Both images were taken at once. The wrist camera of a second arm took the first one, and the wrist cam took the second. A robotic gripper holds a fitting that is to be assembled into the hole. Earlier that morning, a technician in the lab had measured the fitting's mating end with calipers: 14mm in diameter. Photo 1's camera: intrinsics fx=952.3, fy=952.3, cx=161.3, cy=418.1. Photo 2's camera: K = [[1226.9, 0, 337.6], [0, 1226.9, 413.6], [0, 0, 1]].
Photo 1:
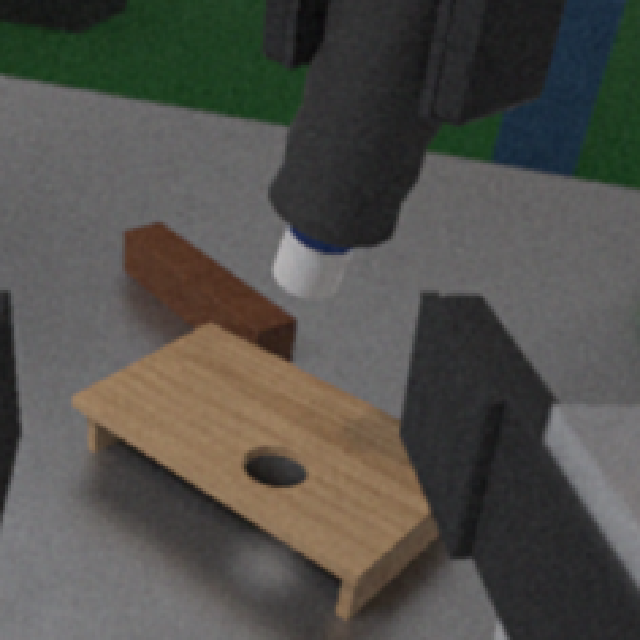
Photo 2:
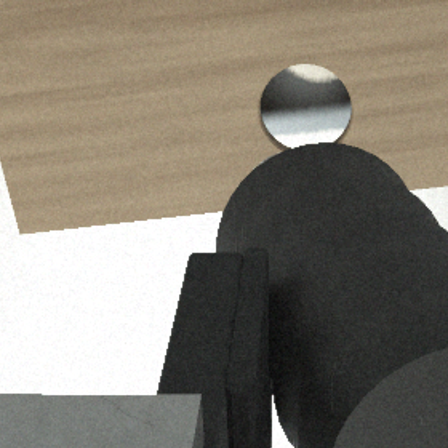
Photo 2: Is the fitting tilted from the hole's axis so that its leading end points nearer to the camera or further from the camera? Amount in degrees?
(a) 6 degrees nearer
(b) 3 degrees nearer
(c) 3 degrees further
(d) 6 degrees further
c

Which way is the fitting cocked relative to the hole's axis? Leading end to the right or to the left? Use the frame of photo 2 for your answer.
left

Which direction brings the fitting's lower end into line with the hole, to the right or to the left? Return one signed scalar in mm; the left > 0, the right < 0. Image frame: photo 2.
-2

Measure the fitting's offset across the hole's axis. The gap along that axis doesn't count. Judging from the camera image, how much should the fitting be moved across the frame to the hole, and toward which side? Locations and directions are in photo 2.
2 mm toward the right

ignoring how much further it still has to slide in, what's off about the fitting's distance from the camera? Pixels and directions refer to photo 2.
it's too close

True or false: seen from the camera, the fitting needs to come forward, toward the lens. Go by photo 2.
False
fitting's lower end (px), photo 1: [304, 279]
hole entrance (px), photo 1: [276, 465]
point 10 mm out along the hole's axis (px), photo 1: [281, 432]
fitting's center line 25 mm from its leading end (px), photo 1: [344, 177]
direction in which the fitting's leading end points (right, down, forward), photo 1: [-0.20, 0.68, 0.71]
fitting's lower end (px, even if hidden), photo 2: [289, 199]
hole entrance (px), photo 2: [305, 111]
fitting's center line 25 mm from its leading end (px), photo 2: [332, 265]
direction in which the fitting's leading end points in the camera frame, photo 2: [-0.24, -0.47, 0.85]
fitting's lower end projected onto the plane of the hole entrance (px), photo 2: [297, 97]
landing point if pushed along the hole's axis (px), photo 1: [279, 458]
